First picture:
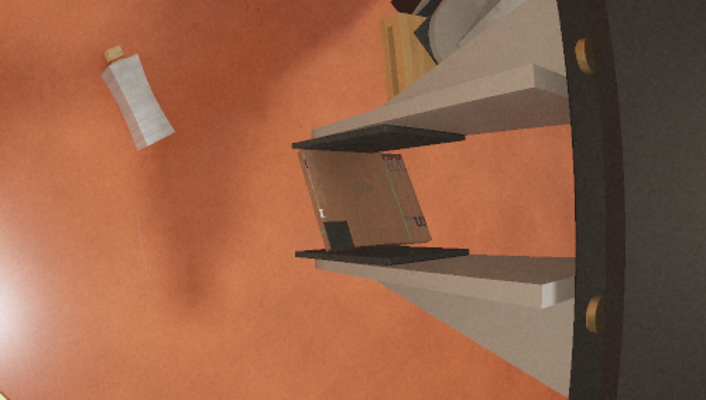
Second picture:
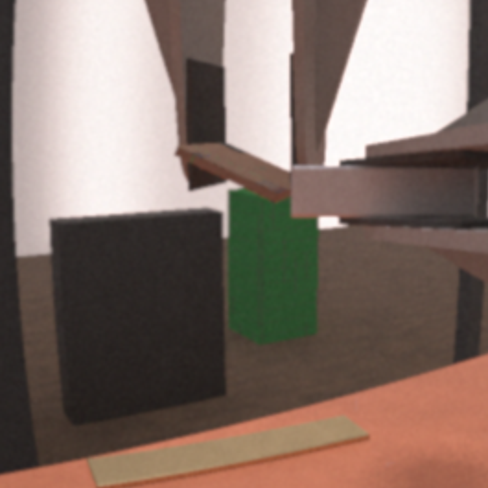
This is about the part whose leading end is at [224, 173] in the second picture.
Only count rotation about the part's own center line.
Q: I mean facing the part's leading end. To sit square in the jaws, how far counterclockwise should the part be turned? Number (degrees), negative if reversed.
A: 24
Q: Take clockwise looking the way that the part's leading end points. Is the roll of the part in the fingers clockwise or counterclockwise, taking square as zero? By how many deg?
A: counterclockwise, 24°
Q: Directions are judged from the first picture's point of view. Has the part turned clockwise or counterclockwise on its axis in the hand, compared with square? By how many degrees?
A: counterclockwise, 24°
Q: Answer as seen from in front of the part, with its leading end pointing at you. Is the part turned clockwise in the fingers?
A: yes
